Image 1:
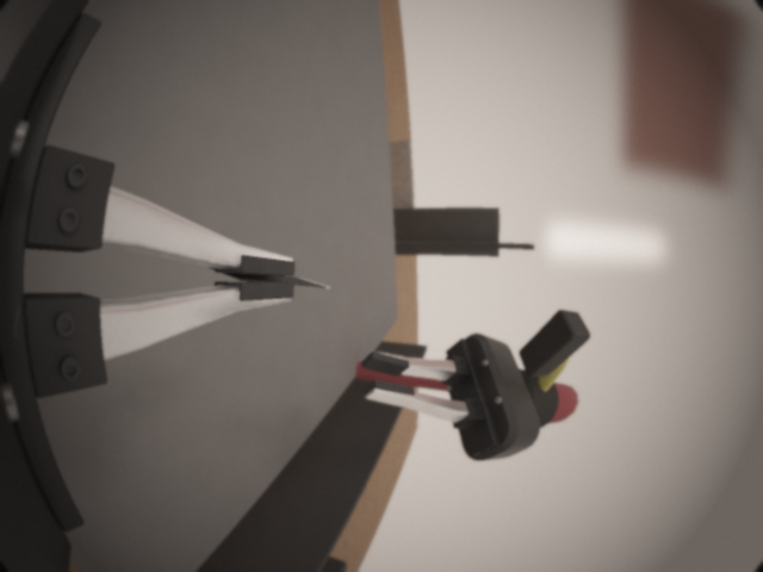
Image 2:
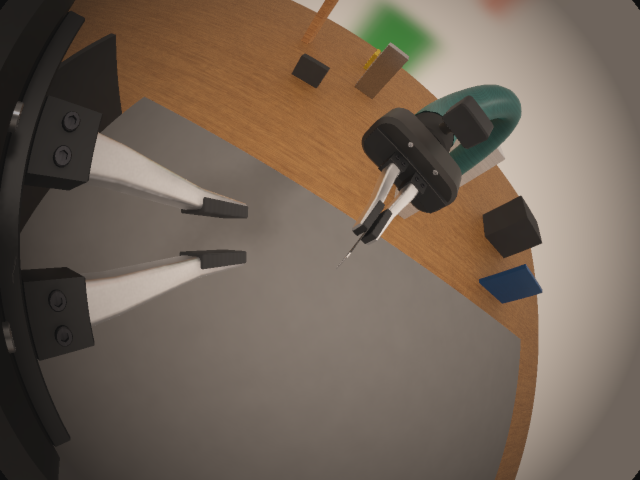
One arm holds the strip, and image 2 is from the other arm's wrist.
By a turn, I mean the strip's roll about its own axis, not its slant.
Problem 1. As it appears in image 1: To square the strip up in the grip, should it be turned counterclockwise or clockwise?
Counterclockwise
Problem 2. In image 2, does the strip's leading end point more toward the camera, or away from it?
Toward
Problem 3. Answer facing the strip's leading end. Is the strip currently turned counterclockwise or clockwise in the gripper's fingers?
Counterclockwise
